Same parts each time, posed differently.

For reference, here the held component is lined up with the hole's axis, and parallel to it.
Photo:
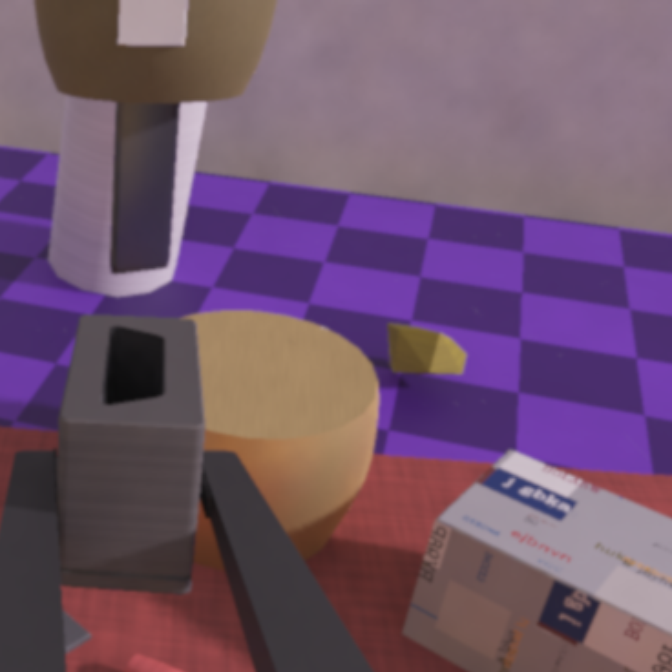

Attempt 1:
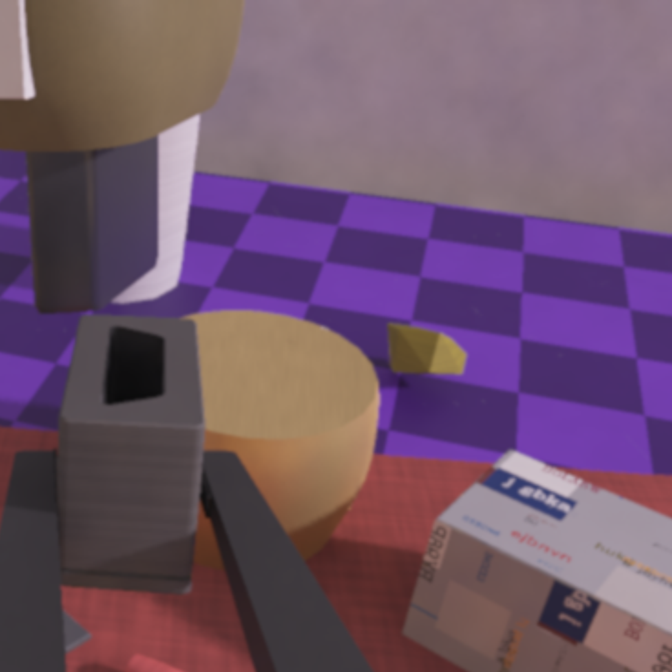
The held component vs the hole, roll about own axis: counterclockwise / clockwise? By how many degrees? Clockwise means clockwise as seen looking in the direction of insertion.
clockwise, 21°
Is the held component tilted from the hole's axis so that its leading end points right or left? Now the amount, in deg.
right, 3°
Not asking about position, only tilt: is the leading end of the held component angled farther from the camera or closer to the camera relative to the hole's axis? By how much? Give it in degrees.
0°
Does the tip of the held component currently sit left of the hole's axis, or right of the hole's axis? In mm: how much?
left, 5.1 mm

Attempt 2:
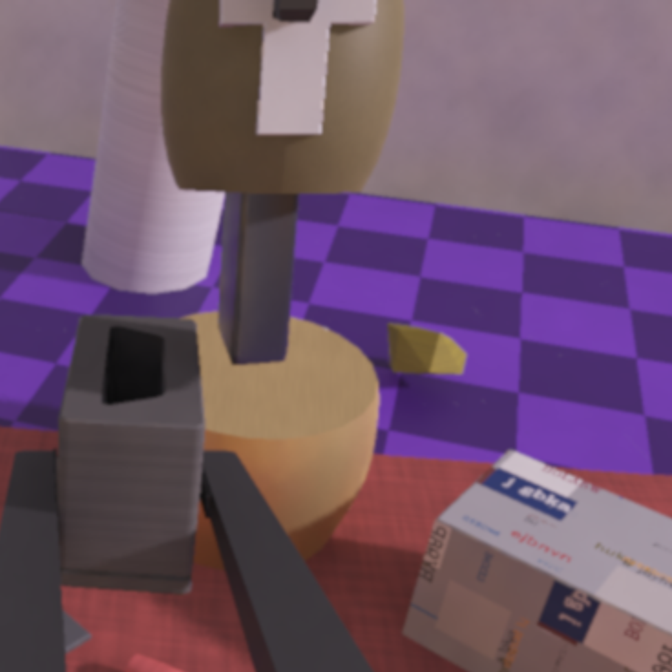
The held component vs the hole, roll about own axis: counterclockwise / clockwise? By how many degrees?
0°
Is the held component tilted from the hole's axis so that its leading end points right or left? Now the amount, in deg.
right, 2°
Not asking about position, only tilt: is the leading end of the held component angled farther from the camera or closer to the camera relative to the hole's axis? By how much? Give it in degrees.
closer, 11°
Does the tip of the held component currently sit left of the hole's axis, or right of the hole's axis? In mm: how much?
right, 17.6 mm

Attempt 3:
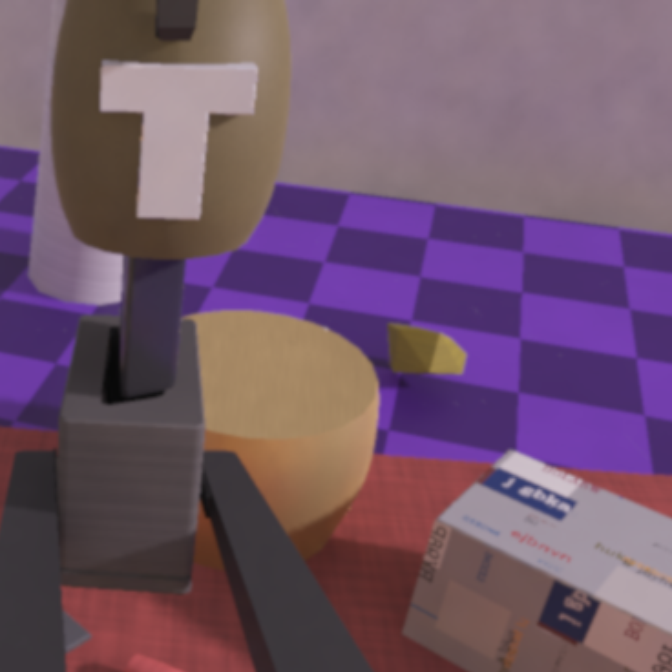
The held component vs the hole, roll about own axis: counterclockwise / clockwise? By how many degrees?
counterclockwise, 2°
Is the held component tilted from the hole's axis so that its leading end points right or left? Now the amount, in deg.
left, 1°
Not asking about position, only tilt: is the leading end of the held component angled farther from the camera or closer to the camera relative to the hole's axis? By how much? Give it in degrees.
farther, 2°
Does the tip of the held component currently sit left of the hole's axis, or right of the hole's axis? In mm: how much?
right, 1.6 mm

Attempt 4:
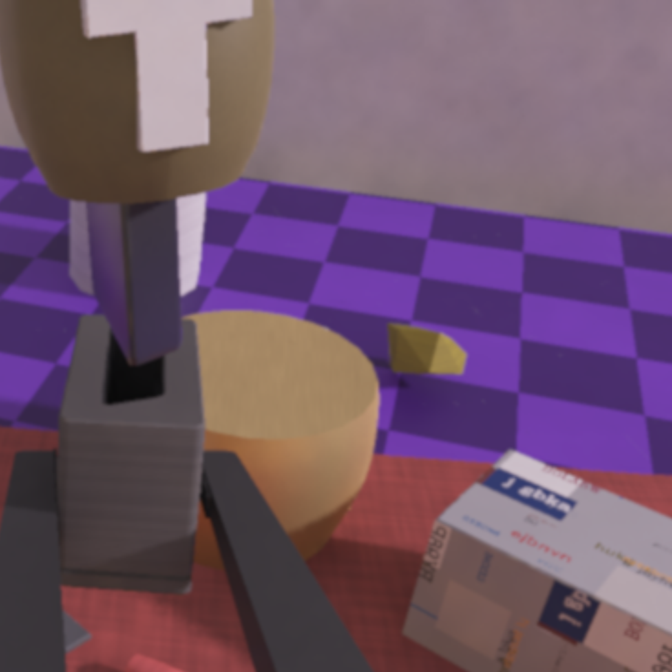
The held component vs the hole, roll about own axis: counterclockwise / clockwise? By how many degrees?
counterclockwise, 13°
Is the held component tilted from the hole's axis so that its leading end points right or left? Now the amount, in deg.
right, 6°

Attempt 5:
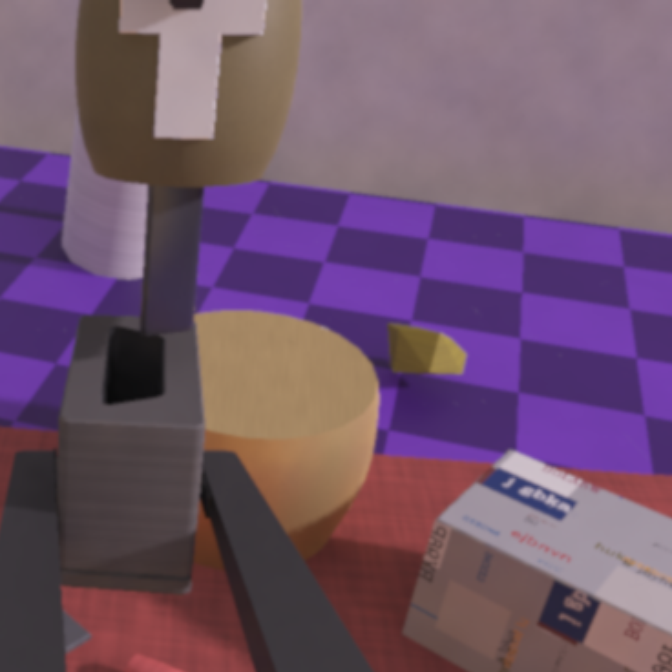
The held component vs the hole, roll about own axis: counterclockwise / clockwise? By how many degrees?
0°
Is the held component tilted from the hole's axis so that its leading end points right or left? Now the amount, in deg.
0°
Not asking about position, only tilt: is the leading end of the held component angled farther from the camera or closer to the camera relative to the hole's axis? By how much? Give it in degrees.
closer, 3°
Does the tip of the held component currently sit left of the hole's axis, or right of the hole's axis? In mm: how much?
right, 4.4 mm

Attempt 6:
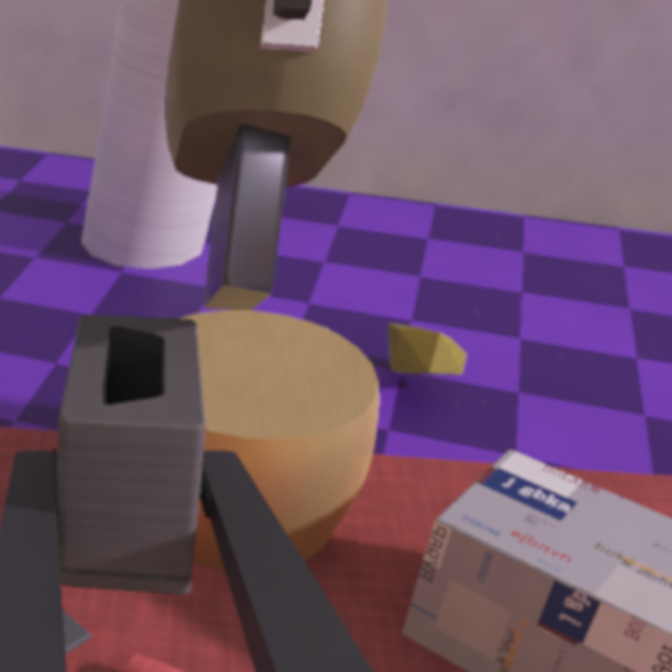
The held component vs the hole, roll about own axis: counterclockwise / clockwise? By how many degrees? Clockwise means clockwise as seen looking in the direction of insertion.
counterclockwise, 1°
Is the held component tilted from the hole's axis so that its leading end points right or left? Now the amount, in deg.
left, 2°
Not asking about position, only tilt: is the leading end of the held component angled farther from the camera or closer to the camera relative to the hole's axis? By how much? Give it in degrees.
closer, 26°
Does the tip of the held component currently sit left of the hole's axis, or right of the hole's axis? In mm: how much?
right, 15.3 mm

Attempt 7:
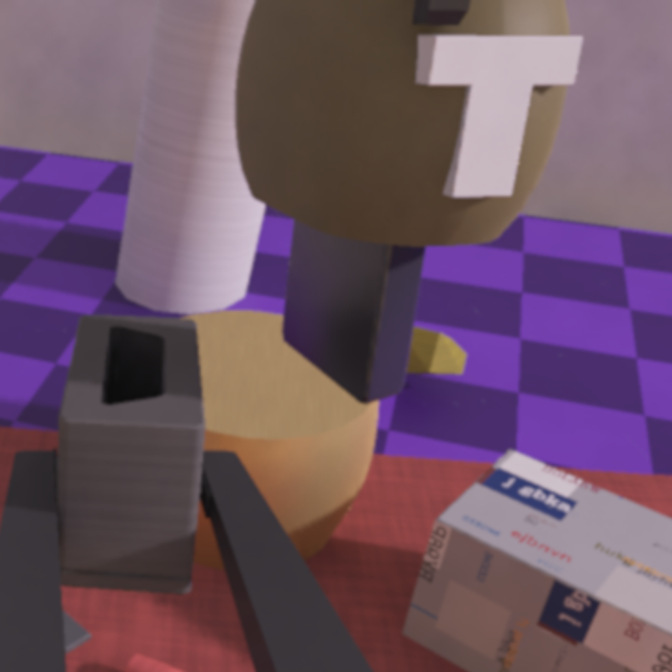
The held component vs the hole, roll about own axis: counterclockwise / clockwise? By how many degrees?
counterclockwise, 15°
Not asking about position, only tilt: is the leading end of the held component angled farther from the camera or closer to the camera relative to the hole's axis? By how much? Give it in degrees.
closer, 4°
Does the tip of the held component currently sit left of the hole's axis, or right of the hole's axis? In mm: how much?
right, 31.7 mm
